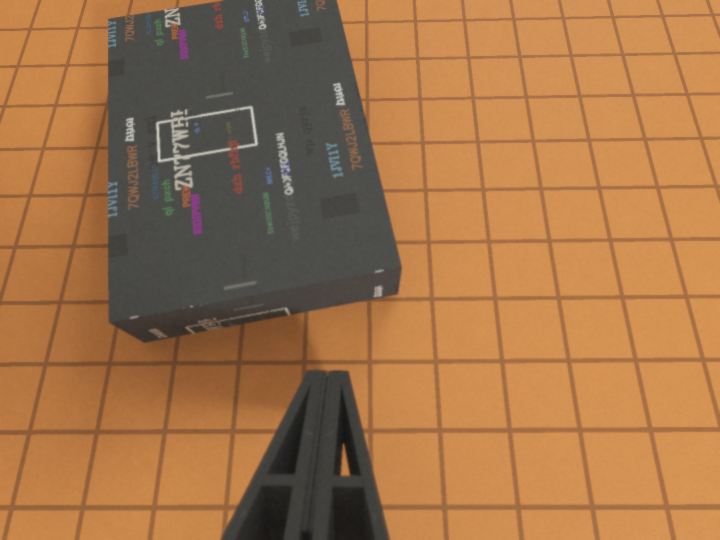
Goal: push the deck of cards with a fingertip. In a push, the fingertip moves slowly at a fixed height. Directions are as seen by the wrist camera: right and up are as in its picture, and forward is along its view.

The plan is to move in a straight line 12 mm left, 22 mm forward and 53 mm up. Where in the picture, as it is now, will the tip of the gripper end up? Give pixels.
[290, 186]

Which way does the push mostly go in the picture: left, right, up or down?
up

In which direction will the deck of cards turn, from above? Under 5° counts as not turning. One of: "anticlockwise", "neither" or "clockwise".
anticlockwise
